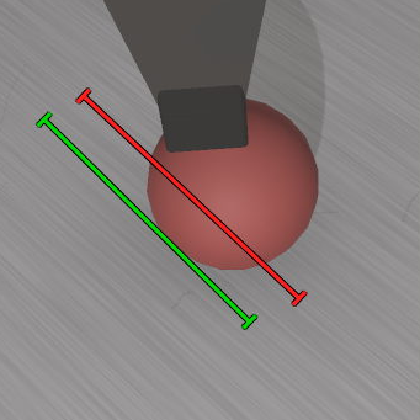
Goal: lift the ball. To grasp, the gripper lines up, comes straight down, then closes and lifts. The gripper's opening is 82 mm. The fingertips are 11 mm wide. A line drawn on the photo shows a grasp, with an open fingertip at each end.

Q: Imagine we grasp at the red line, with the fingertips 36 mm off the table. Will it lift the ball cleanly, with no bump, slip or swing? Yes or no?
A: No
